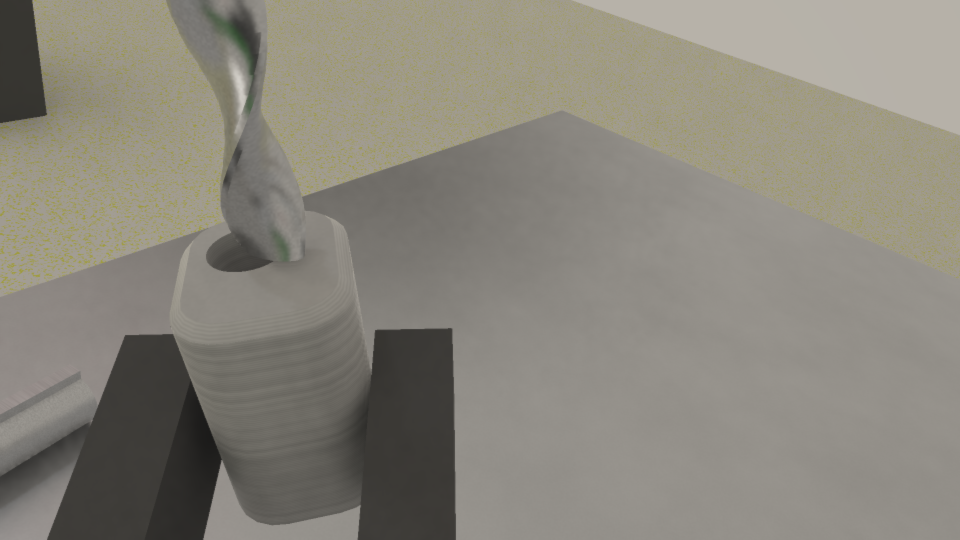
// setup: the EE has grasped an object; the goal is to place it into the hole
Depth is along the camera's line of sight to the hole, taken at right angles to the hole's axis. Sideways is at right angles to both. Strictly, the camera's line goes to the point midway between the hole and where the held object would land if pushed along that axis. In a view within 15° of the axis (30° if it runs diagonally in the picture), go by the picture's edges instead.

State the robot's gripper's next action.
Tilt the object's tail end 3° to the near side, pivoting on its leading end. Move the object 3.3 mm left and 2.5 mm to the far side. Then push it straight in.

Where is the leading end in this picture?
(273, 250)

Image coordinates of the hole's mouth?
(247, 248)

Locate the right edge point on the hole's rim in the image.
(287, 239)

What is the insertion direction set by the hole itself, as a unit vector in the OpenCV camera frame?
[0.04, 0.81, 0.59]

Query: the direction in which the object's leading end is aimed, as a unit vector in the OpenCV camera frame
[0.04, 0.84, 0.54]

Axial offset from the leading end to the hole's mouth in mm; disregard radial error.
0.3 mm

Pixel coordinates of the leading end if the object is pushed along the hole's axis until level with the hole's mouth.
(273, 252)

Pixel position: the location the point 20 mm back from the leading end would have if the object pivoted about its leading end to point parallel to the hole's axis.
(238, 114)
